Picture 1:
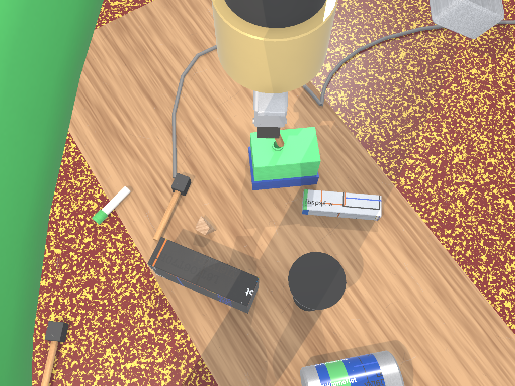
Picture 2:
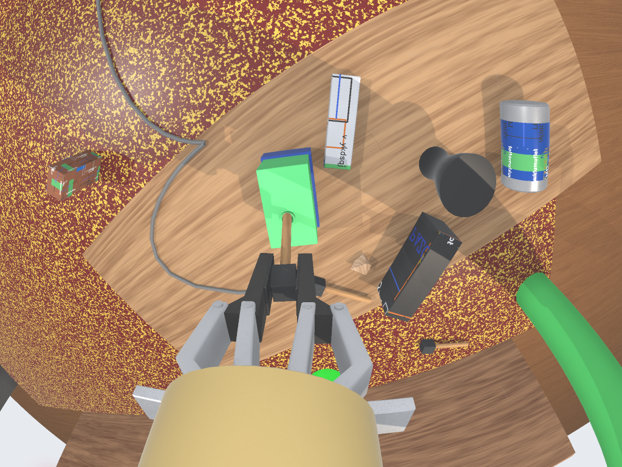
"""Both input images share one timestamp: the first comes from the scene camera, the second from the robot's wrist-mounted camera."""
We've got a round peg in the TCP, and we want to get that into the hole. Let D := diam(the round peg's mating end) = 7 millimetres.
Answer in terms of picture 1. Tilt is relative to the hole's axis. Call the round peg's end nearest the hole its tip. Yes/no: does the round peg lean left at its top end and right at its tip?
yes

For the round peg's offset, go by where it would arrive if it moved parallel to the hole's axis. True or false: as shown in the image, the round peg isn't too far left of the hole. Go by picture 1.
True

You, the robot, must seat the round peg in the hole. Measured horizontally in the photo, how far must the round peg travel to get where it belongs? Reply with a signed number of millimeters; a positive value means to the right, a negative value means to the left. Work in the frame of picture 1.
-3.1 mm
